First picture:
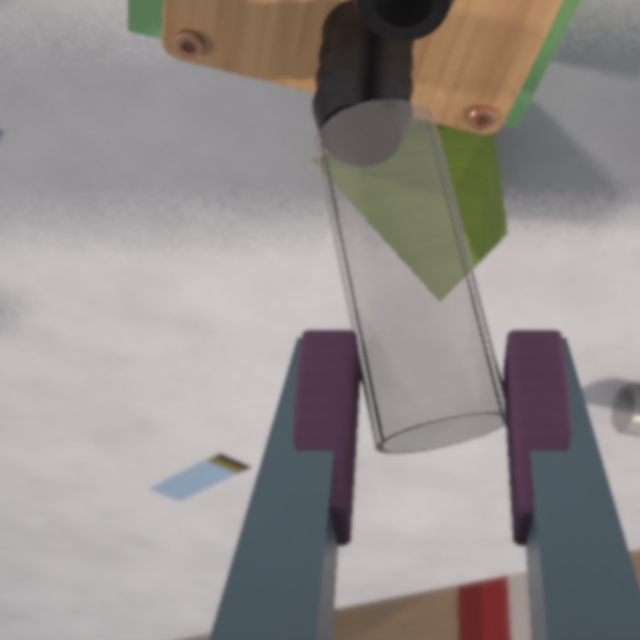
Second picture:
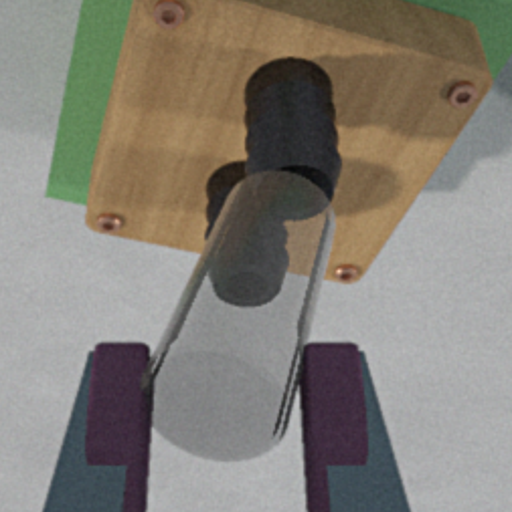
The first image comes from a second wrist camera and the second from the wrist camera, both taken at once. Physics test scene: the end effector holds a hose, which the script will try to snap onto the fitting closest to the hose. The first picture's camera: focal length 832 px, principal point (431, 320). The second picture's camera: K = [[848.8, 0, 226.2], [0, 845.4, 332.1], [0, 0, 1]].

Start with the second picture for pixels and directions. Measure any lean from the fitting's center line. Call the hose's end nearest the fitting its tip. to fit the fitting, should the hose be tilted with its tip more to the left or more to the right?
left
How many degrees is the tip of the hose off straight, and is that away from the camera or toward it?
18°, away from the camera
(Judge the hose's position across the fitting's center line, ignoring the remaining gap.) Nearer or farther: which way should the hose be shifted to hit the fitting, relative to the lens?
Nearer
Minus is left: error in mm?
-3.2 mm
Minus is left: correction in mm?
3.2 mm
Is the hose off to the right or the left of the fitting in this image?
The left
